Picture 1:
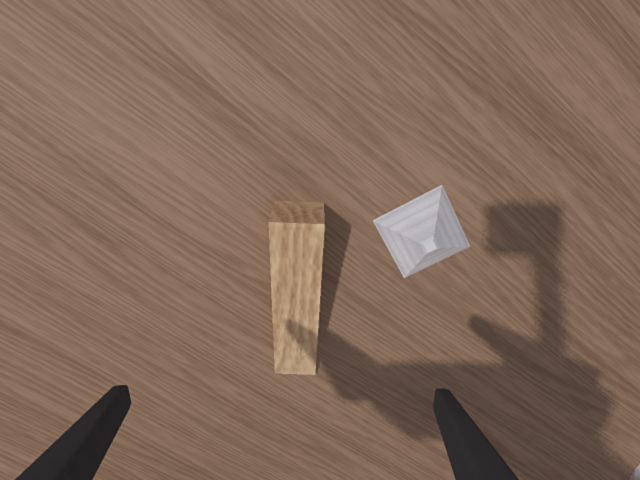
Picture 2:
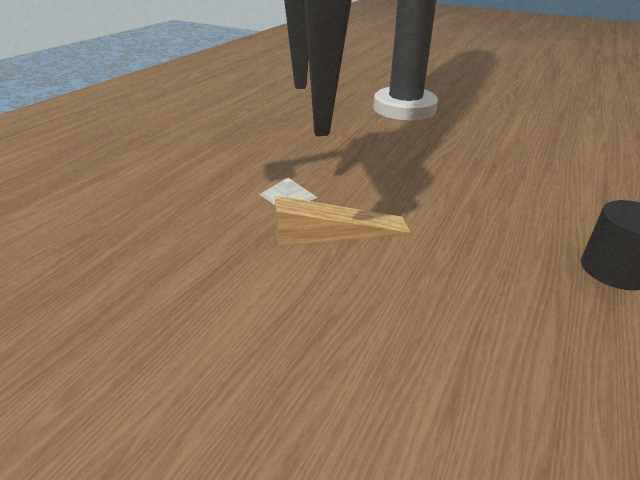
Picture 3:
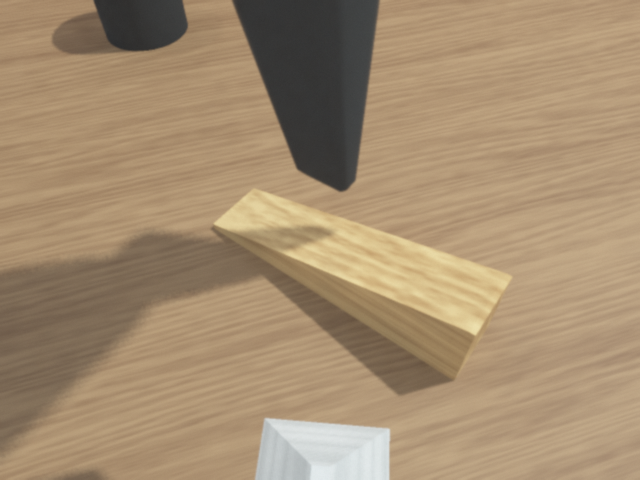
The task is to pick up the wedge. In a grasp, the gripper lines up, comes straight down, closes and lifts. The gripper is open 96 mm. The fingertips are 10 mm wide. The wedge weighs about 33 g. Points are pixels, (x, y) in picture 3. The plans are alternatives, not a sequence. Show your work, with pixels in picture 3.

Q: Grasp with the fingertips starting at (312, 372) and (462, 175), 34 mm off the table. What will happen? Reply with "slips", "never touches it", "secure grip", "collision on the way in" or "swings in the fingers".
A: Way in: clear.
Between the pads: nothing. They close 8 mm short of it.
Answer: never touches it

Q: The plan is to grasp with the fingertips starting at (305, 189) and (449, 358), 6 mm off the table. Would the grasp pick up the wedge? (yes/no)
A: Way in: a finger hits the wedge at (481, 320).
Answer: no
